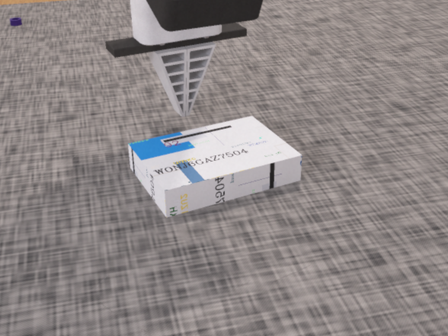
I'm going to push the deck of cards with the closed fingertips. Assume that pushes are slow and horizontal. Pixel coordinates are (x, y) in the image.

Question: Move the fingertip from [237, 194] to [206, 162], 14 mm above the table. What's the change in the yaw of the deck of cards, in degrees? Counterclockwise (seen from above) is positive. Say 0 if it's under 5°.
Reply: -8
